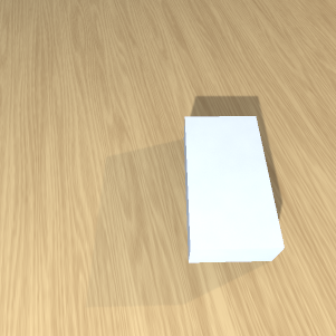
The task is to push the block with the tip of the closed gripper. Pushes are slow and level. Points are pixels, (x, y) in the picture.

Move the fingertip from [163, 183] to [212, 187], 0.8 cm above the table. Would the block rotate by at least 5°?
No
